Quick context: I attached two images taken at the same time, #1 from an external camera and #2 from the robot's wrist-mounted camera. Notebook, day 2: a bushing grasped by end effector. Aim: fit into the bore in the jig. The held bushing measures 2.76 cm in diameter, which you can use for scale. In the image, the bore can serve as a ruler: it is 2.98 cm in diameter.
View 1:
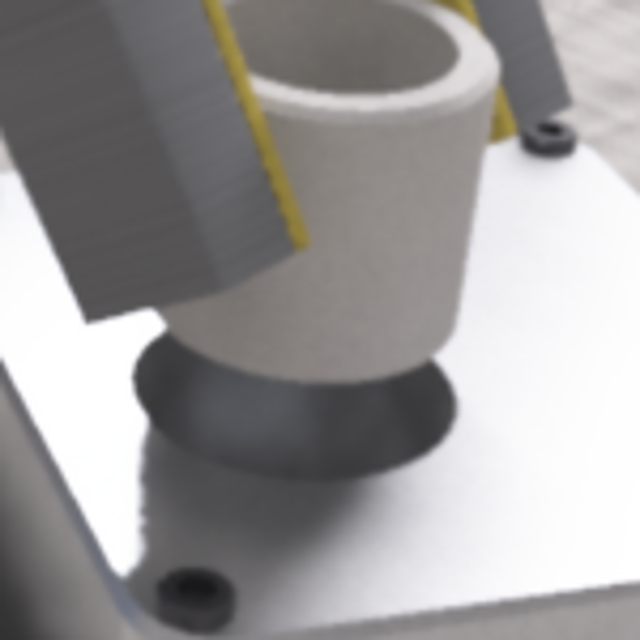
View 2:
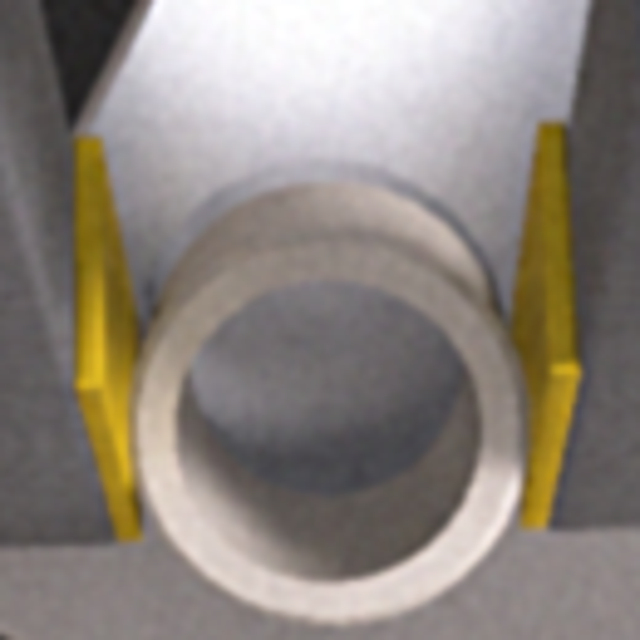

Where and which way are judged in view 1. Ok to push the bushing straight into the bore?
Yes. It's lined up and straight, so guide it straight in.
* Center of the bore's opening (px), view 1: x=293, y=388
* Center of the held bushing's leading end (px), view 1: x=302, y=299
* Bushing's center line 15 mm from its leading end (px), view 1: x=321, y=145
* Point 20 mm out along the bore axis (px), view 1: x=317, y=189
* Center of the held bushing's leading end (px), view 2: x=326, y=363
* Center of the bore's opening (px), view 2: x=321, y=347
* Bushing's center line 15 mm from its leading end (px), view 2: x=327, y=404
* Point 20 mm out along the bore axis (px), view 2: x=322, y=399
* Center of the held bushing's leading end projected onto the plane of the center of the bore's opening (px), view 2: x=326, y=341
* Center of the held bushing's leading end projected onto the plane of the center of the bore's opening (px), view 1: x=292, y=384

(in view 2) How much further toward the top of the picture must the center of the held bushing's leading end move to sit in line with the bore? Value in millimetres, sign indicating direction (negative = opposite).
0
